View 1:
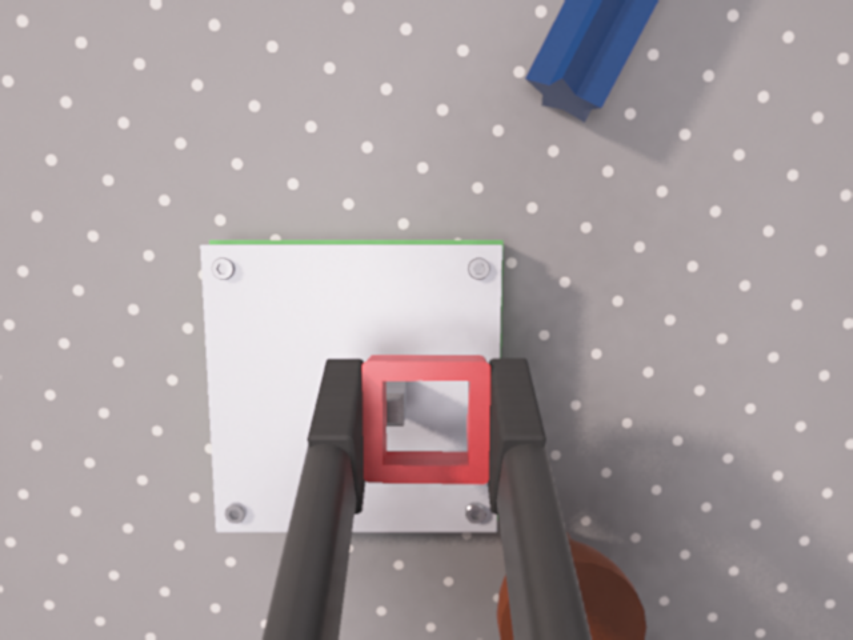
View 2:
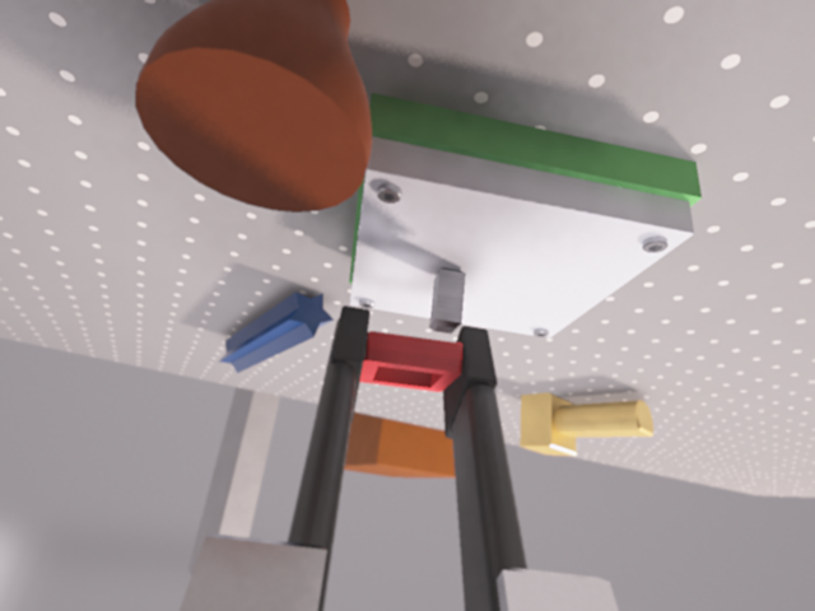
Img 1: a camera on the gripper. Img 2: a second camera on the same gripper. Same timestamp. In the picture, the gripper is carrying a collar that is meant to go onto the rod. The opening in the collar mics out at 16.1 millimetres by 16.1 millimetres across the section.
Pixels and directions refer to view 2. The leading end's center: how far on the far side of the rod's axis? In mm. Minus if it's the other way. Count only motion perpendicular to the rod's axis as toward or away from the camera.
1

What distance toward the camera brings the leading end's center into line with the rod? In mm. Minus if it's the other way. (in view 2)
1
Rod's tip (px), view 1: (386, 411)
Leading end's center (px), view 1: (426, 411)
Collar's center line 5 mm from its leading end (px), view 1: (426, 419)
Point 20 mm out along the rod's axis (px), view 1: (376, 447)
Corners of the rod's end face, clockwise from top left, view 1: (374, 400), (397, 400), (397, 422), (375, 422)
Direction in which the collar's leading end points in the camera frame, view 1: [0.03, -0.11, 0.99]
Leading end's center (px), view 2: (408, 350)
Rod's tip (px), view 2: (444, 329)
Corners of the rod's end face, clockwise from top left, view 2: (437, 325), (456, 328), (451, 334), (434, 331)
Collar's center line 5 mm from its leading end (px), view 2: (407, 368)
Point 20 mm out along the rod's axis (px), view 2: (438, 405)
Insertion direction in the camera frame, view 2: [0.11, -0.91, 0.39]
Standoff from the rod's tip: 6 mm
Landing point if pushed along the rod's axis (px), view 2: (411, 327)
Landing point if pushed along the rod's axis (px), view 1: (426, 402)
